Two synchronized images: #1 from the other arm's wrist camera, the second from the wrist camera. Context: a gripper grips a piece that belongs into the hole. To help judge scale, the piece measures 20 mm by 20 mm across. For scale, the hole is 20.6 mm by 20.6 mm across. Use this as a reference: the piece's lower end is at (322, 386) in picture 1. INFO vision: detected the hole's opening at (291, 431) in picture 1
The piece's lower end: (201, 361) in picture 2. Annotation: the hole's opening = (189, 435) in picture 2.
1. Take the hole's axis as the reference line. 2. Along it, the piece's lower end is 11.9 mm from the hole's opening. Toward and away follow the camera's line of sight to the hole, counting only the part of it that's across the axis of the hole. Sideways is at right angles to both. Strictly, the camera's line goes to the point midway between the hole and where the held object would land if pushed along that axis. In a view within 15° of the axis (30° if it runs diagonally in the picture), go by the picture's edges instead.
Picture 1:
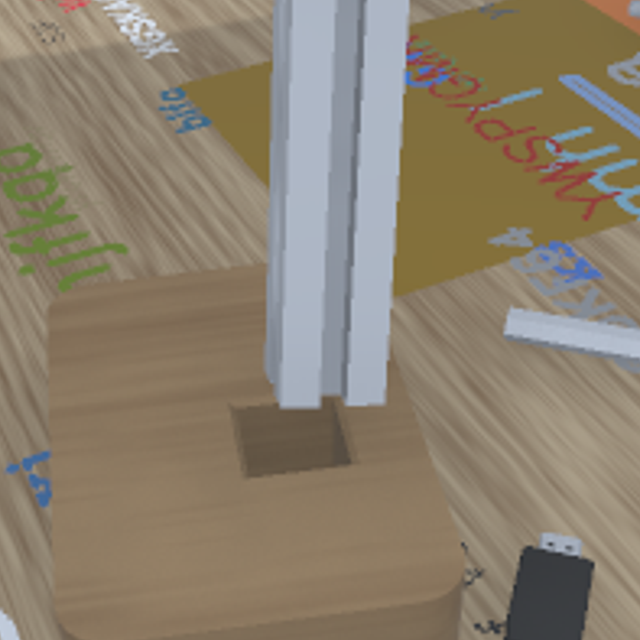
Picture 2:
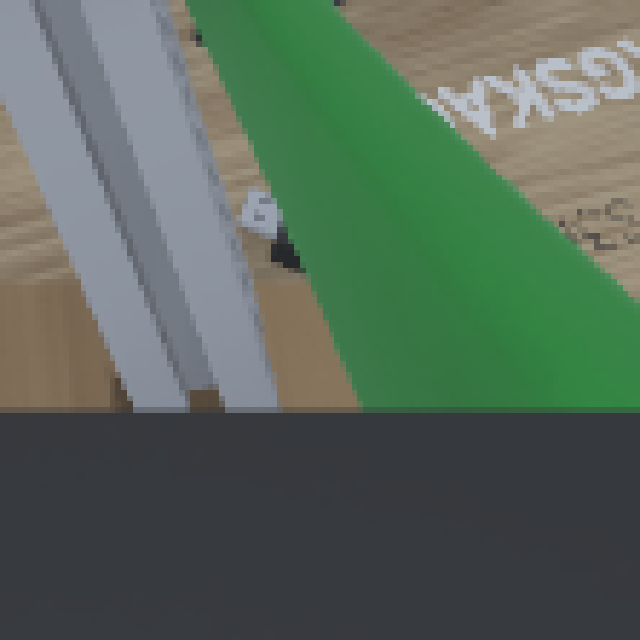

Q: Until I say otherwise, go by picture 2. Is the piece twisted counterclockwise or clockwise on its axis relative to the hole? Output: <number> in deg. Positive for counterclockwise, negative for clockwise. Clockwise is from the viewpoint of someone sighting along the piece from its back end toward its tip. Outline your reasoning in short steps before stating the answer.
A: Across its tip, its midline runs from (136, 372) to (267, 350)
Matched to the hole, that would run from (136, 372) to (267, 350)
So it's rolled about 0°
Answer: 0
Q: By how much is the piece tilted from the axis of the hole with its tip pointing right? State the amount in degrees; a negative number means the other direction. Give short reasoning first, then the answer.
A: Tip at (201, 361)
50 mm back along its center line: (128, 159)
If it were straight, that would be at (261, 182)
The difference has a component of 133.5 px left
At about 7.94 px/mm, that's 133.5 / 7.94 = 16.8 mm
Its back end leans asin(16.8 / 50) = 20° that way, so its tip points right
Answer: 20
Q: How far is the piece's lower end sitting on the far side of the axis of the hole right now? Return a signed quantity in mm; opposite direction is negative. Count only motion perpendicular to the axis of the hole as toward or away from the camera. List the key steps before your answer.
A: Picture 2: tip at (201, 361), hole at (189, 435)
Picture 1: tip at (322, 386), hole at (291, 431)
Let g be the gap along the axis, d the offset away from picture 2's camera, and s the offset to the right in picture 2
s ≈ -1.9 mm
In picture 2 it looks 10.6 mm out along the axis: 0.43 g + 0.9 d + 0.01 s = 10.6
In picture 1 it looks 8.6 mm out along the axis: 0.72 g - 0.21 d - 0.66 s = 8.6
Solving: g = 12.0 mm, d = 6.1 mm
Answer: 6.1
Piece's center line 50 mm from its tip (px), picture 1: (333, 132)
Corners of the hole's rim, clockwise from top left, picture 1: (234, 403), (332, 391), (352, 460), (248, 473)
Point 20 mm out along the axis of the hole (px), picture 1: (289, 355)
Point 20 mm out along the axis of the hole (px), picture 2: (210, 376)
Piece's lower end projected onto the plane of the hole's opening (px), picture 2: (189, 396)
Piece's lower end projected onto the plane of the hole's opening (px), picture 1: (323, 430)
